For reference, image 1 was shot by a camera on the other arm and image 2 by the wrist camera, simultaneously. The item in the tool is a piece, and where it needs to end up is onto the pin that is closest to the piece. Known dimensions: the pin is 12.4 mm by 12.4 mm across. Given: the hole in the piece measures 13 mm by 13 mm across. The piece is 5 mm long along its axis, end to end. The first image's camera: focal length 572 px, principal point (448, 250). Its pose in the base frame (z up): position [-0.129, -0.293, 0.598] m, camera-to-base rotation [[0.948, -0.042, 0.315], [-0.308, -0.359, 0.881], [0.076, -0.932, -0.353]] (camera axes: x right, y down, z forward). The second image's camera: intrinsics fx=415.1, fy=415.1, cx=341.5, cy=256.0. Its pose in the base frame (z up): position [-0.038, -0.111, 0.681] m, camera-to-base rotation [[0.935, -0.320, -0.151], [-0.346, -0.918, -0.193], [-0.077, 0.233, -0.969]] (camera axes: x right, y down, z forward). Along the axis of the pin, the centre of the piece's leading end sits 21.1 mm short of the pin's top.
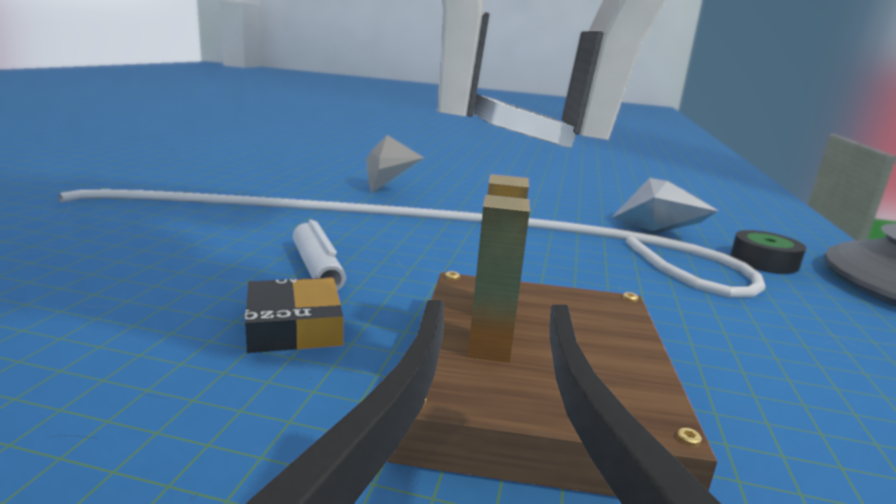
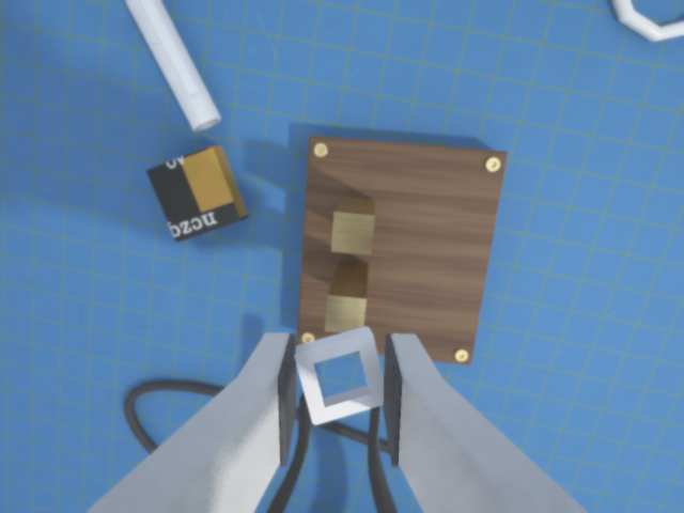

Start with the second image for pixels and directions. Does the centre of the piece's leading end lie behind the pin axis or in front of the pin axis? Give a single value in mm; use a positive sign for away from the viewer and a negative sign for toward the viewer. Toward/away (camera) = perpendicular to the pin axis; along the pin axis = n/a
8.0
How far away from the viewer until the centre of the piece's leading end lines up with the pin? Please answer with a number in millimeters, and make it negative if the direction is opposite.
-8.0
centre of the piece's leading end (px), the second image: (339, 370)
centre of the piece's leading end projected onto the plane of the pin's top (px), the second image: (345, 338)
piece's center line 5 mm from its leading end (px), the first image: (524, 110)
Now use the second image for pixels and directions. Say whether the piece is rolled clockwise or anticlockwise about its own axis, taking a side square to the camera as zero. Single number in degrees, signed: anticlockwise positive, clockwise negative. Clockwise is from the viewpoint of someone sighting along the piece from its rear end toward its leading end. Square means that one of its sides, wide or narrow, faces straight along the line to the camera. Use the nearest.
-3
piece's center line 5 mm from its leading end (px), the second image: (342, 379)
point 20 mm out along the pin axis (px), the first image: (515, 129)
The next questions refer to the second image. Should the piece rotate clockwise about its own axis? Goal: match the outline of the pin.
yes
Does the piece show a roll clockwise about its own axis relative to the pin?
no
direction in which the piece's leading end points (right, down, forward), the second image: [-0.14, -0.17, 0.98]
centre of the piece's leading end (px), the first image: (518, 129)
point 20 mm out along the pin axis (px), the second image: (340, 342)
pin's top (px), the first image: (506, 202)
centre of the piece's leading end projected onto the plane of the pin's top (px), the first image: (508, 211)
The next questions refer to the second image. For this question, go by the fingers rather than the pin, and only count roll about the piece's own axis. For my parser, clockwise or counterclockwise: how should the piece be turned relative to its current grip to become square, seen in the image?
clockwise
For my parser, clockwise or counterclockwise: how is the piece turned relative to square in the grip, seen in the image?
counterclockwise
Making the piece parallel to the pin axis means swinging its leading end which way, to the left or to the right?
right
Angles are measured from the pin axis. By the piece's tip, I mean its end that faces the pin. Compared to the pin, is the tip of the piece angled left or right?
Left.
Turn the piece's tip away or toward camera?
toward
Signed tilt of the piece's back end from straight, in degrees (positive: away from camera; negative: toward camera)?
-6°
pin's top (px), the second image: (345, 315)
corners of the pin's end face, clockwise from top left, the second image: (327, 295), (366, 299), (362, 335), (324, 331)
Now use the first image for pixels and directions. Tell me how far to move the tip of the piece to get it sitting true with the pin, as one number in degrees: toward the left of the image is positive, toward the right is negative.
-12°
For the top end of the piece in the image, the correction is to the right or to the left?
left
